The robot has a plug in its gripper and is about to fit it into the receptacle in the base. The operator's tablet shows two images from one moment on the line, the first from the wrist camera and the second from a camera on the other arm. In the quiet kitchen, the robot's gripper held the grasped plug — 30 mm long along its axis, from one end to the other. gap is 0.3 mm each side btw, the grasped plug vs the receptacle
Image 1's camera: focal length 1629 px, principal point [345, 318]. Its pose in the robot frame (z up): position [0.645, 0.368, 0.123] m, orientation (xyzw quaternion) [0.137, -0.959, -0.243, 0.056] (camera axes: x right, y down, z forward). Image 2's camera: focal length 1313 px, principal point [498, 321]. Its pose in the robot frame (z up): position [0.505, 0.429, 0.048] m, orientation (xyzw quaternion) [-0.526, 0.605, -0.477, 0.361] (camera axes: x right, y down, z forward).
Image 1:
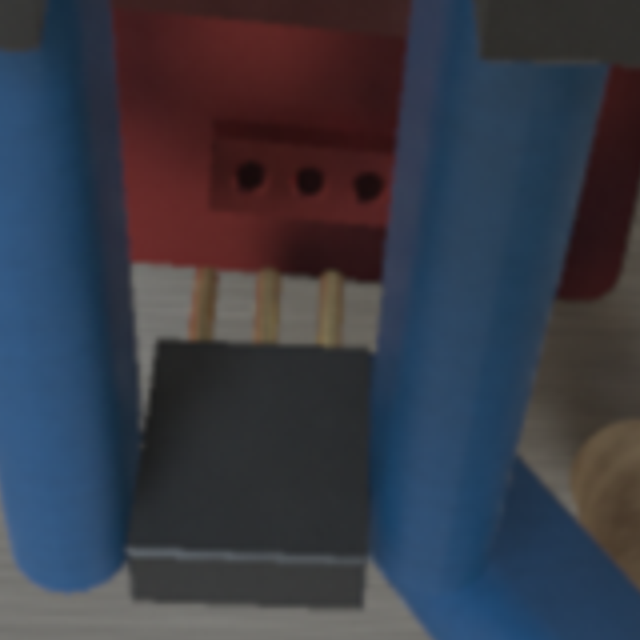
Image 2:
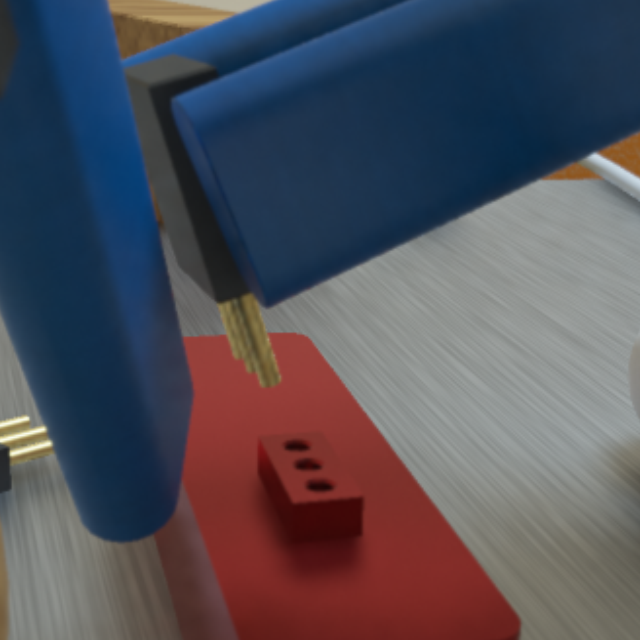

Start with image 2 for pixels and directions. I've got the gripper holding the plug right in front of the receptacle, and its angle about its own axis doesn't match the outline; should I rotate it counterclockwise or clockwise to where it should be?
Rotate it 5° clockwise.

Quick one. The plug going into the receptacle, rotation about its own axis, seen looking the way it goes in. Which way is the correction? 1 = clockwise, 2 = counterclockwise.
1

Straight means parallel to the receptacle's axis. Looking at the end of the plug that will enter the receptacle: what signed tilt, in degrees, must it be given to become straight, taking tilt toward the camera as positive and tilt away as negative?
2°

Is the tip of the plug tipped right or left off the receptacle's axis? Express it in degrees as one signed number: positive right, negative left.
+17

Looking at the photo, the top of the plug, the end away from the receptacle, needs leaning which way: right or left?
right

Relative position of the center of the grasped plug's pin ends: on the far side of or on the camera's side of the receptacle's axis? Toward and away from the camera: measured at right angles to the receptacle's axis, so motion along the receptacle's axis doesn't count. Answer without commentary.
far side

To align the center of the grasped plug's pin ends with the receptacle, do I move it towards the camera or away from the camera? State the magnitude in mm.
towards, 2.0 mm
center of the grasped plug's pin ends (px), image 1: [269, 278]
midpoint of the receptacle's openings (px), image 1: [310, 183]
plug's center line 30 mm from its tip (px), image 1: [247, 582]
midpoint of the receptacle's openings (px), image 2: [308, 464]
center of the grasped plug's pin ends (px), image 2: [257, 368]
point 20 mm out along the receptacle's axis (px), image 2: [313, 269]
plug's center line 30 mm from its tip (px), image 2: [162, 68]
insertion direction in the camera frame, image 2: [-0.06, 0.96, 0.28]
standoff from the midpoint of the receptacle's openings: 9.3 mm
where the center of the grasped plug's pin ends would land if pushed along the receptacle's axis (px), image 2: [256, 456]
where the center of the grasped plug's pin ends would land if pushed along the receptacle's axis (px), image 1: [269, 229]

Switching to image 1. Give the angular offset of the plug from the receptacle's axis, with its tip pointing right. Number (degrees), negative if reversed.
+3

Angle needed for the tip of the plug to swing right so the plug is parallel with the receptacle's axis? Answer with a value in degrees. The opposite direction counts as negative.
-3
